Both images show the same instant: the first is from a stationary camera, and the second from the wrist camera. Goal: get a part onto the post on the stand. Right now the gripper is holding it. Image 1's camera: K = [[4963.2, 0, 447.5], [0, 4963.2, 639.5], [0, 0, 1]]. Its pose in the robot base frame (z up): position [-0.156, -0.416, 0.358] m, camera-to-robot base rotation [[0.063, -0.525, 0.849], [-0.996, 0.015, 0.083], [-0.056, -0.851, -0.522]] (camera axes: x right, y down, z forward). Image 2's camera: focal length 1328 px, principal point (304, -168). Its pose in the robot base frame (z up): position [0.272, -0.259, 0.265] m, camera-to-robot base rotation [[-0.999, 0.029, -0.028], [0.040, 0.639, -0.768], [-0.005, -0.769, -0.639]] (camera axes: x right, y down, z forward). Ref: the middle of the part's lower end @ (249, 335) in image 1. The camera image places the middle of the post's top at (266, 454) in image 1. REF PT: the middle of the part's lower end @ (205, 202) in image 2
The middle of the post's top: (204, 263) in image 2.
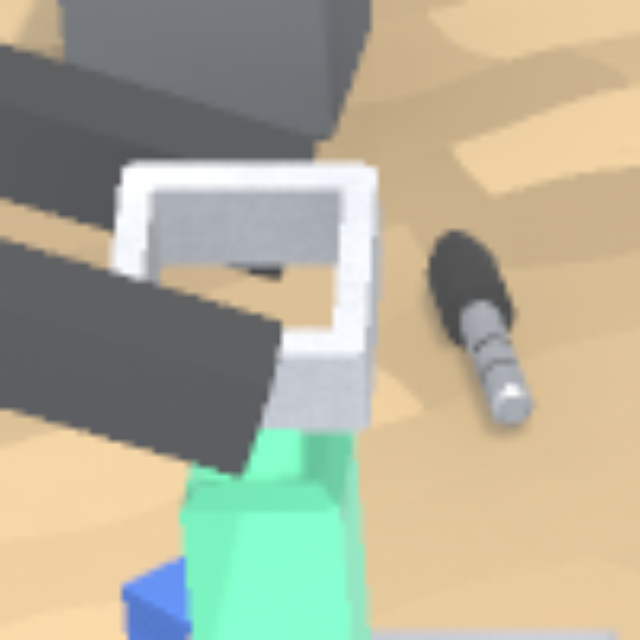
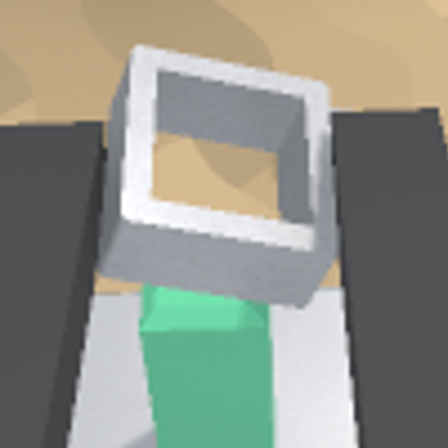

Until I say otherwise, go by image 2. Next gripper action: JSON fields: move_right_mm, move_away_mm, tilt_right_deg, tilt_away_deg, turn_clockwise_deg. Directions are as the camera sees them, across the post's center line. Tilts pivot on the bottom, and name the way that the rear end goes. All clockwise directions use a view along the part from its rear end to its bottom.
{"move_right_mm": -0.7, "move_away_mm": 0.7, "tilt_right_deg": -20, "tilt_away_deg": 0, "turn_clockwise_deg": 1}
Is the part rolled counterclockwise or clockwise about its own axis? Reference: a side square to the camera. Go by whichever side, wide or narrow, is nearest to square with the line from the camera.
Counterclockwise
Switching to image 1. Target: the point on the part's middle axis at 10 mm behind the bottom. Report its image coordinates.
(242, 267)
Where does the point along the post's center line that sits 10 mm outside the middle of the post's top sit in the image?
(259, 367)
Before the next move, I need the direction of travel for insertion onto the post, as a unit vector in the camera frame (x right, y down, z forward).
[0.06, 0.85, 0.52]
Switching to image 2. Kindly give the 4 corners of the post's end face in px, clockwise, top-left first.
(160, 223), (252, 221), (251, 304), (154, 307)
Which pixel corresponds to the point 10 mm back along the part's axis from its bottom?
(229, 151)
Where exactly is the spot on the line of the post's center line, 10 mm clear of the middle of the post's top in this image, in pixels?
(200, 218)
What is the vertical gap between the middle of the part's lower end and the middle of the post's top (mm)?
14.2
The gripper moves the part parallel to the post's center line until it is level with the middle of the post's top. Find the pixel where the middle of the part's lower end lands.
(210, 267)
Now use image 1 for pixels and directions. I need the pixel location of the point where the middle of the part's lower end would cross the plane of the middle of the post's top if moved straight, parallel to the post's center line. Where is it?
(260, 458)
